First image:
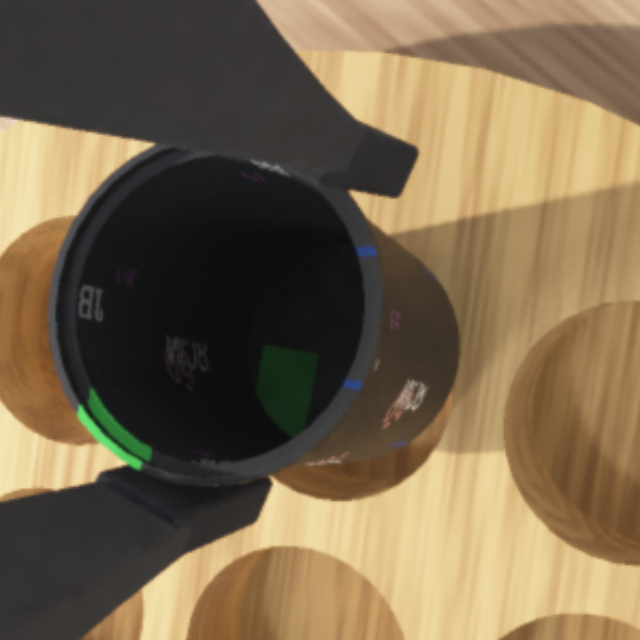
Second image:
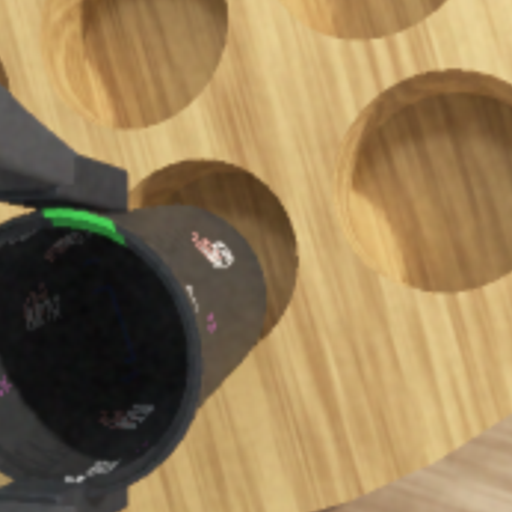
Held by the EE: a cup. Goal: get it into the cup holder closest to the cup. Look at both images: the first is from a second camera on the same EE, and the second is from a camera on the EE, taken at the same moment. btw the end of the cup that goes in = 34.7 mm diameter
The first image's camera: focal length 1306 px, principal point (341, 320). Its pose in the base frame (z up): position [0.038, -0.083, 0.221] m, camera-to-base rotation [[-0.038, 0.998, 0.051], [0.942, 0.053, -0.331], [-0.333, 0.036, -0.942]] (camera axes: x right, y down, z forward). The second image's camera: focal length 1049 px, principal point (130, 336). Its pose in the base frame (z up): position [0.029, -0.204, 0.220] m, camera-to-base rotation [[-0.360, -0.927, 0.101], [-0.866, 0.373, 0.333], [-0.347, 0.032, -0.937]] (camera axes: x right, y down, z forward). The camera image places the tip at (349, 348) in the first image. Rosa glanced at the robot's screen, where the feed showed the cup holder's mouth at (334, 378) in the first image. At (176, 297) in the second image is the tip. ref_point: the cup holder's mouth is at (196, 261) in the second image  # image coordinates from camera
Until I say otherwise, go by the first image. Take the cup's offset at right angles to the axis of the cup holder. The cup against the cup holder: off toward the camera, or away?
toward the camera

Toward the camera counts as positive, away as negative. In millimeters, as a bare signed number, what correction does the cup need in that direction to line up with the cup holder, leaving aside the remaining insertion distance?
-6

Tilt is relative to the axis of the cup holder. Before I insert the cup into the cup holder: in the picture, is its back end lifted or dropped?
Lifted

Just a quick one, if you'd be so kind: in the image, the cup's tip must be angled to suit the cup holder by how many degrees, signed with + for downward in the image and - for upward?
-7°

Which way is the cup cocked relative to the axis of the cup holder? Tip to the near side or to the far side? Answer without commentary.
far side

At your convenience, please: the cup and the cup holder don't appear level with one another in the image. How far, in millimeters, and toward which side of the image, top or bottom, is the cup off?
Toward the top, 4 mm
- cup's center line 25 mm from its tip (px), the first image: (297, 332)
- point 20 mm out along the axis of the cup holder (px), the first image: (288, 389)
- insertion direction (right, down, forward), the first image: [0.33, -0.04, 0.94]
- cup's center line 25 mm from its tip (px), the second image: (134, 319)
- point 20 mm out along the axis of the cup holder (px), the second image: (164, 258)
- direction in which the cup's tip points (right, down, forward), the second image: [0.32, -0.18, 0.93]
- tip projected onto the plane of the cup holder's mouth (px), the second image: (186, 297)
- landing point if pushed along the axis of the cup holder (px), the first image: (362, 346)

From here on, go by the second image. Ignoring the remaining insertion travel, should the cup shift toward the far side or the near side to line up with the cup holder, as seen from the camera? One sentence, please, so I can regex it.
It should shift toward the near side.

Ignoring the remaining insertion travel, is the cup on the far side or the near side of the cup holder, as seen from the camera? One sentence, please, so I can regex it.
It is on the far side.

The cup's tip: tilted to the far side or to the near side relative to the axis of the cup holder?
far side

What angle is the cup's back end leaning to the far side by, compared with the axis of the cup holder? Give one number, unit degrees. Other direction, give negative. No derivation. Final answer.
-2
